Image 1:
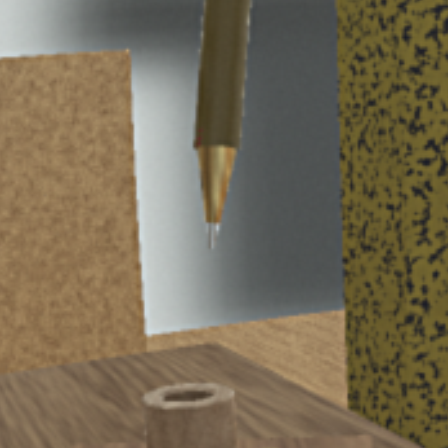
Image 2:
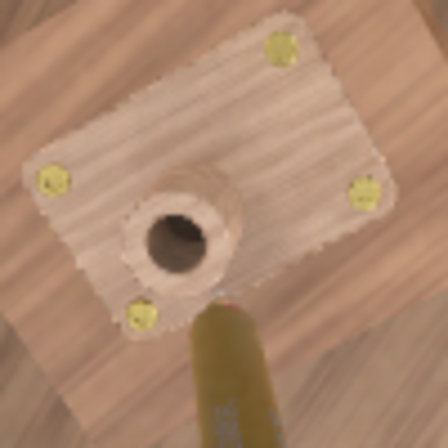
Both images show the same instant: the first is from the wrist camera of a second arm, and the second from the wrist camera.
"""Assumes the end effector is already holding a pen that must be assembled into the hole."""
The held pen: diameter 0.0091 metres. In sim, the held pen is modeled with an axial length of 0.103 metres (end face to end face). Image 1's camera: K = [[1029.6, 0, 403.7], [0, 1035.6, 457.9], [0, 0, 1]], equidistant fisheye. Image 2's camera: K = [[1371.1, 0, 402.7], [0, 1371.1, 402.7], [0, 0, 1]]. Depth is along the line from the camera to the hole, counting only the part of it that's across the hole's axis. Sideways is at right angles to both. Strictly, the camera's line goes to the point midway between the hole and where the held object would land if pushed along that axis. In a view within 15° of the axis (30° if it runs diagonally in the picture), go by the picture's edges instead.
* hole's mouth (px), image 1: [187, 394]
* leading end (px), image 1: [211, 248]
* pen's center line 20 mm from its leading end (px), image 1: [217, 144]
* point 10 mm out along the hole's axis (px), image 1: [183, 341]
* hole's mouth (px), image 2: [175, 245]
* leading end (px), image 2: [216, 294]
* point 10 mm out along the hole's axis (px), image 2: [165, 262]
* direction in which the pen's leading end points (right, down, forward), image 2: [-0.18, -0.36, 0.92]
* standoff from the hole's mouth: 26.1 mm
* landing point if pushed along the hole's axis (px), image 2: [236, 246]
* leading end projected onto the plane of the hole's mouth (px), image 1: [219, 382]
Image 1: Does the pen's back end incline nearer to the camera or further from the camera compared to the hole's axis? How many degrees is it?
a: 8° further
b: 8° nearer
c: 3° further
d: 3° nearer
a
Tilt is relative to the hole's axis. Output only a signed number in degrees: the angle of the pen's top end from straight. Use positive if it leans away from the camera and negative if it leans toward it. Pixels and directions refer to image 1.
8
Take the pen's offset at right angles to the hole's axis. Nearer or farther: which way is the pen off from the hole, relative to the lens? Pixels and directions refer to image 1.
Farther
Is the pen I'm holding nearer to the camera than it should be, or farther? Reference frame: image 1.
It's farther than it should be.
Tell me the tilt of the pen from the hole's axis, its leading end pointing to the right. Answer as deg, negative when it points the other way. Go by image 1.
-6
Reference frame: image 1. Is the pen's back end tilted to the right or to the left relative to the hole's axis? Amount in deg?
6° right
